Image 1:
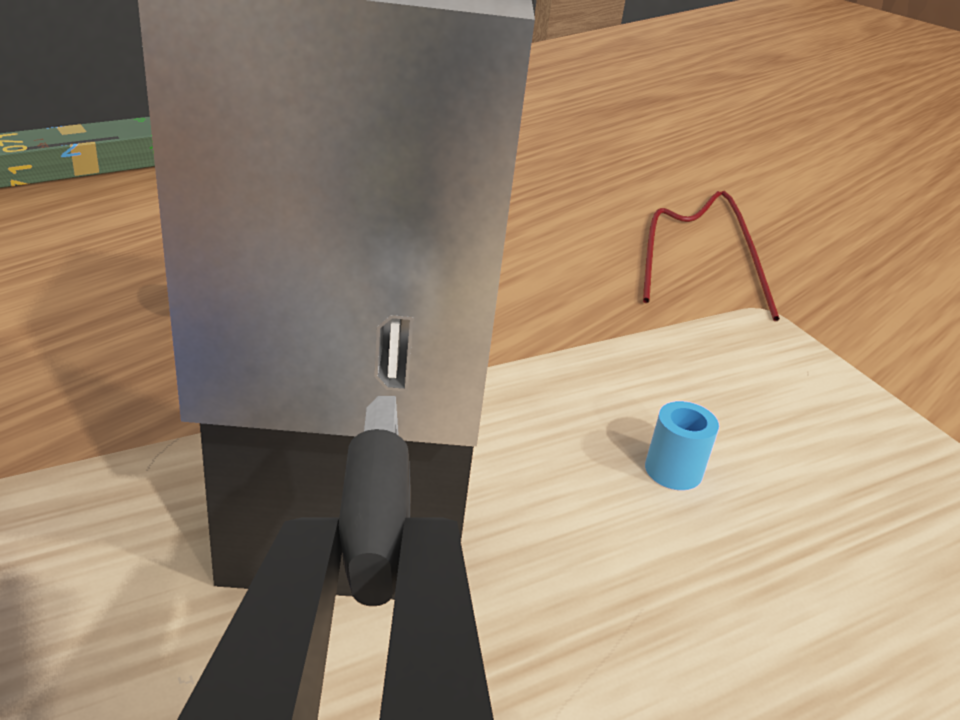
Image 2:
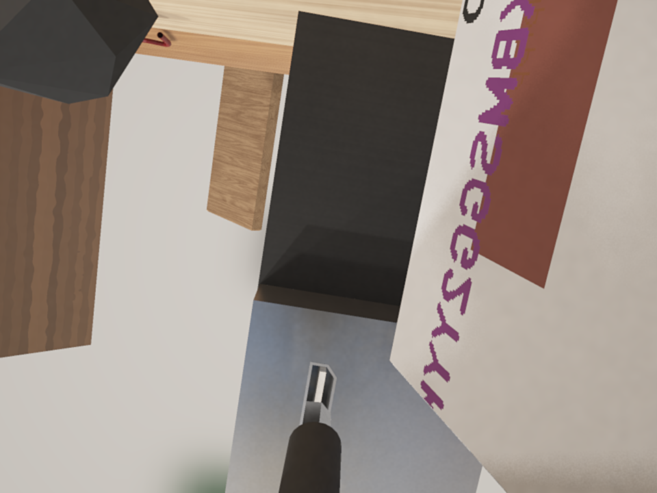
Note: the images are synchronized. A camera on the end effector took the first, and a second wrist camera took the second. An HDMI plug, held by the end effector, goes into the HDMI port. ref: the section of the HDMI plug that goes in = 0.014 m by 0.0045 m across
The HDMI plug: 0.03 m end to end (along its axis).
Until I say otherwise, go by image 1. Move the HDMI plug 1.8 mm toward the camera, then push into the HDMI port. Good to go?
Not yet. Tilt the HDMI plug's back end 2° left, pivoting on its tip. Turn it 6° clockwise, as seen from its back end. Then make that move, and guide it straight in.

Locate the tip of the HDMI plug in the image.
(383, 431)

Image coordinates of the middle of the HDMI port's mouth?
(393, 353)

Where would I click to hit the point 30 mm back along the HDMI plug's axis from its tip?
(371, 579)

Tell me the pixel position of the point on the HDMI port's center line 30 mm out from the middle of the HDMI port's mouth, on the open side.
(375, 471)

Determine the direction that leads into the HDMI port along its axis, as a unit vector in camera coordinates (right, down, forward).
[0.00, -0.57, 0.82]

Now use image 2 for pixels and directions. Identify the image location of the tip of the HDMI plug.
(317, 437)

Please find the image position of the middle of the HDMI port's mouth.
(318, 398)

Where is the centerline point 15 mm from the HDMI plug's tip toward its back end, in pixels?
(311, 487)

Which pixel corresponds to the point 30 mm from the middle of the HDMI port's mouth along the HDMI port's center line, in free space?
(315, 483)

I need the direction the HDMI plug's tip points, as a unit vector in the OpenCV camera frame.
[0.03, -0.22, 0.98]

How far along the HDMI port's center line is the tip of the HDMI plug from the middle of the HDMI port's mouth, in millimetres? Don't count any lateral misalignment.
18.7 mm

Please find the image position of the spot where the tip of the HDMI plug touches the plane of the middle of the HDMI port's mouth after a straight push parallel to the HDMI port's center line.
(318, 390)

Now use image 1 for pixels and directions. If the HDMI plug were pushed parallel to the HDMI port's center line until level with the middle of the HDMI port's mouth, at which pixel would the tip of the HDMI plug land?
(393, 362)
